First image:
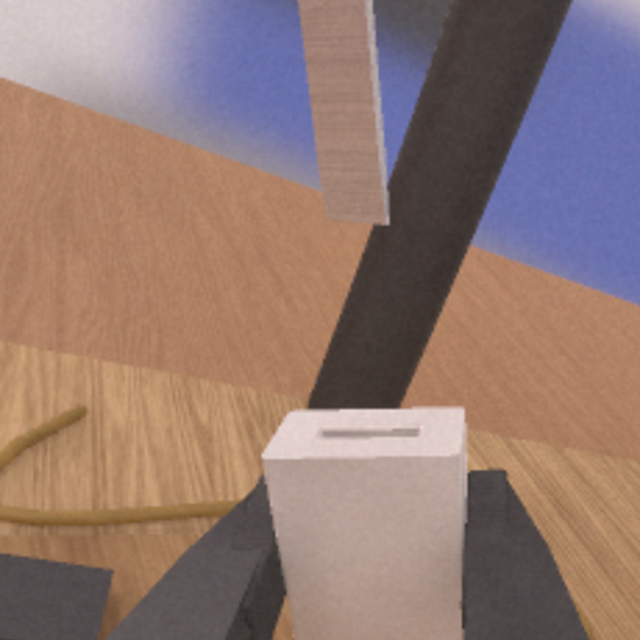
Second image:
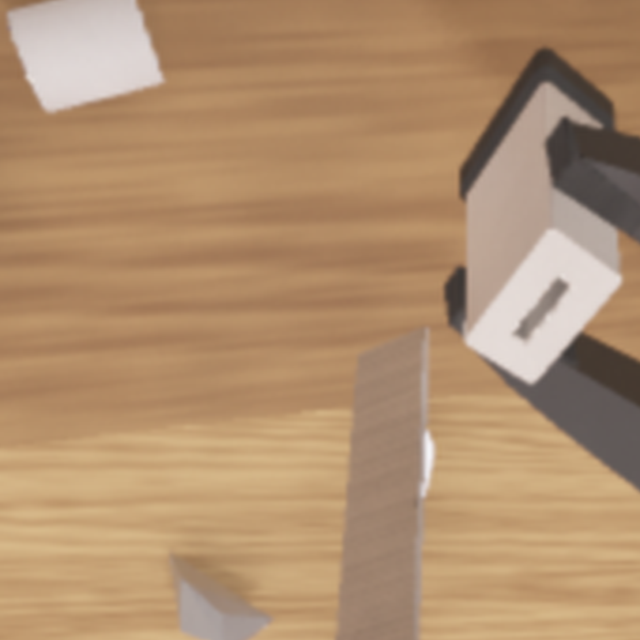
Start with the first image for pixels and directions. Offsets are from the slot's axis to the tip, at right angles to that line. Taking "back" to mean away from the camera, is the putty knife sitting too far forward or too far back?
too far back
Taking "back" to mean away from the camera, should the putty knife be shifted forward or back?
forward
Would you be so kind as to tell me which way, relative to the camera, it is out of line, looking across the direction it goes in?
Away from the camera
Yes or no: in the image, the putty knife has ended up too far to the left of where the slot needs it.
No
